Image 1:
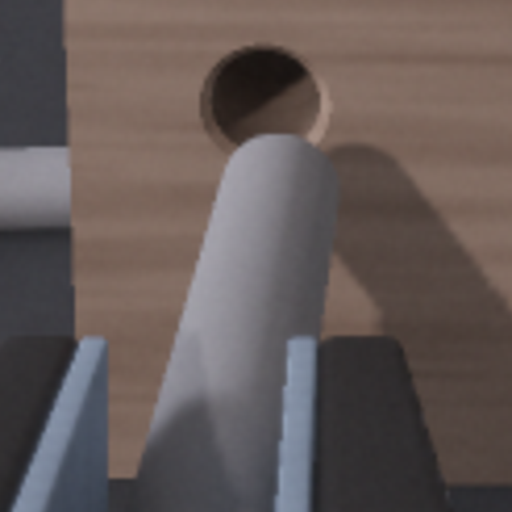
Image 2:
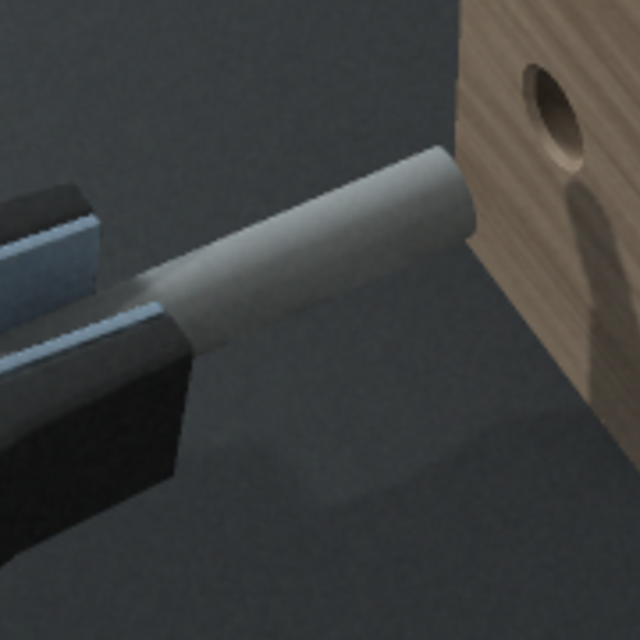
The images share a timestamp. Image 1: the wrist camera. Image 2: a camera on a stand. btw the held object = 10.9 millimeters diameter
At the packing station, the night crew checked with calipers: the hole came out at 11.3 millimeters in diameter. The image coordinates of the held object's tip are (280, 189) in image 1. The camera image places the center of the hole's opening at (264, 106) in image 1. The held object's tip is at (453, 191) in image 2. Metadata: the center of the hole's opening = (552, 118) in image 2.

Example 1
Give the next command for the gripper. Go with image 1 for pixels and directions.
Swing the held object's back end 2° to the right, pivoting on its tip. Shift the held object 3 mm to the left. Then slide it straight in.
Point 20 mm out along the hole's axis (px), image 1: (248, 207)
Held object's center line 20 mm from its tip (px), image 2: (298, 259)
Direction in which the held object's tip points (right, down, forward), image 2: [0.88, -0.42, 0.23]
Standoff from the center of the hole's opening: 15 mm
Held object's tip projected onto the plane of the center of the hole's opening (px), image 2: (564, 138)
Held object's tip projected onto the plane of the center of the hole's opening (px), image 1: (290, 114)
